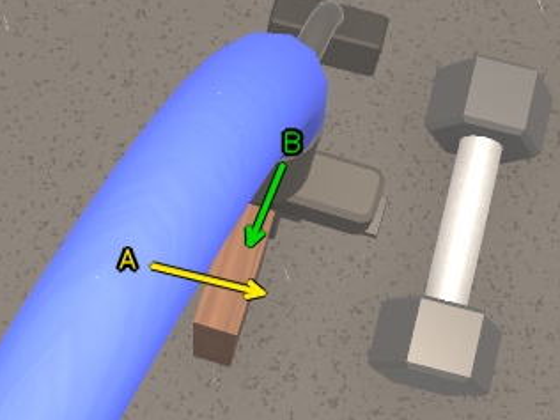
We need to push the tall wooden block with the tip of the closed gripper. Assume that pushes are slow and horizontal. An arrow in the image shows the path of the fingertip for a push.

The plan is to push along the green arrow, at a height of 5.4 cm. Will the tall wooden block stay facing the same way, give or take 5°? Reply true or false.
true
